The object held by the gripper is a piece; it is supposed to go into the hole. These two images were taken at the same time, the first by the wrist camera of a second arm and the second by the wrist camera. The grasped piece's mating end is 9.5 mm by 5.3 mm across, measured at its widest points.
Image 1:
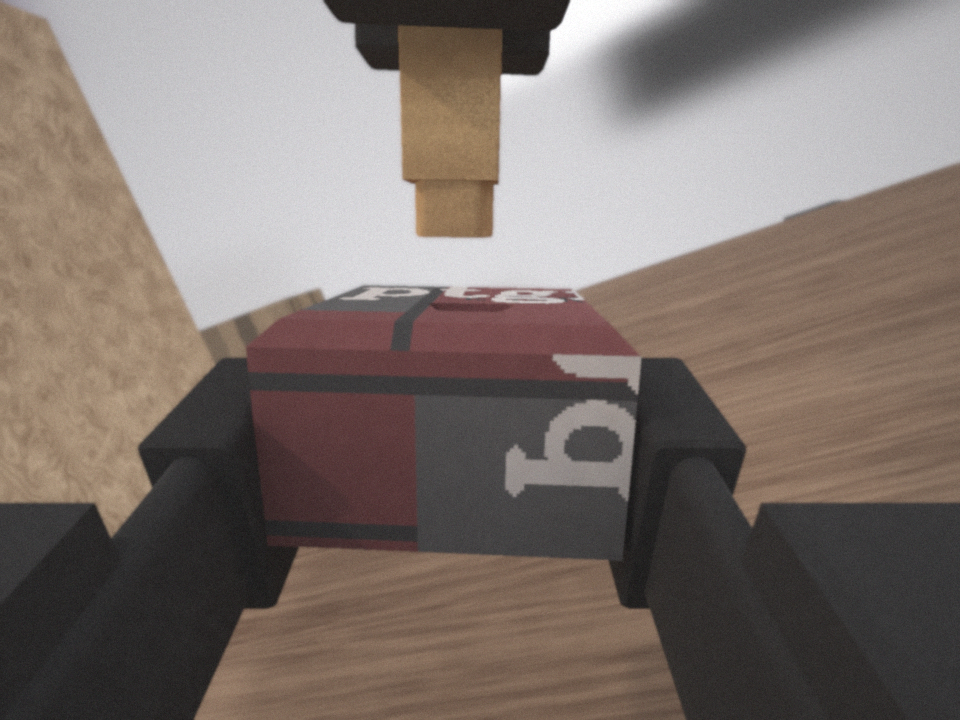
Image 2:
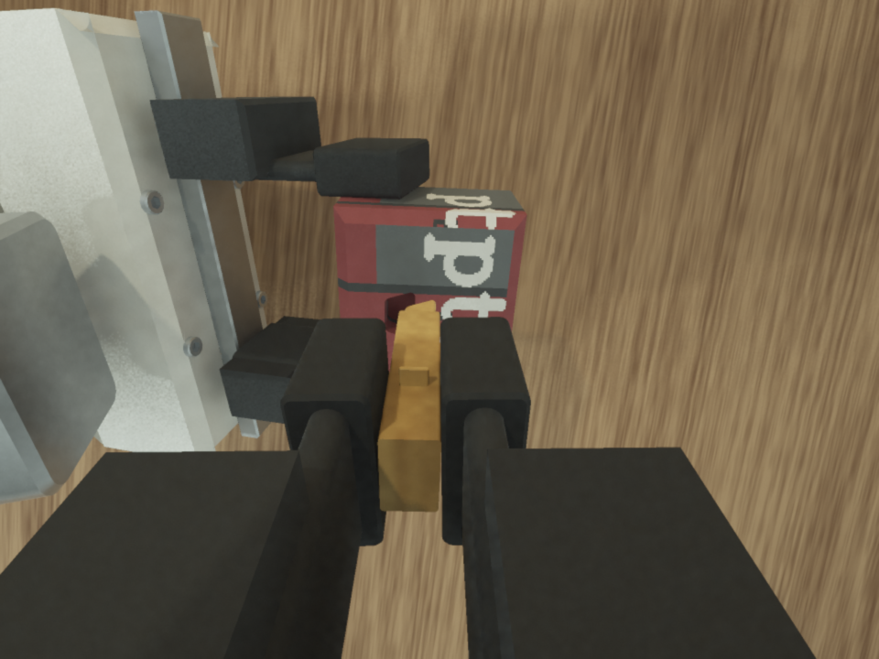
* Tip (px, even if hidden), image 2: (420, 323)
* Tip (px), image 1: (452, 237)
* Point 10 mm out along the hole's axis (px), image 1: (471, 216)
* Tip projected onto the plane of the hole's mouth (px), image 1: (452, 301)
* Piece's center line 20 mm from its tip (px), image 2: (415, 386)
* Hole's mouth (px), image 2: (399, 315)

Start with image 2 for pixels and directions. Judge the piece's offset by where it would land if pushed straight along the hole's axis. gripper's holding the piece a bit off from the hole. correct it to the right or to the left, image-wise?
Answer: to the left

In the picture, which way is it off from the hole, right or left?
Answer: right
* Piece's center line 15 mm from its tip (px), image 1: (452, 98)
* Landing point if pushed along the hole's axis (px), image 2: (421, 305)
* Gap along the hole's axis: 0.76 cm
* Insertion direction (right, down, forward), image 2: [-0.01, -0.47, 0.89]
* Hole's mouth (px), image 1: (470, 307)

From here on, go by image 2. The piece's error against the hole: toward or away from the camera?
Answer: Toward
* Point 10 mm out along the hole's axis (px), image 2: (395, 340)

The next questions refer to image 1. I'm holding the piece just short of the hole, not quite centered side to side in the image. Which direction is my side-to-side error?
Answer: Leftward.
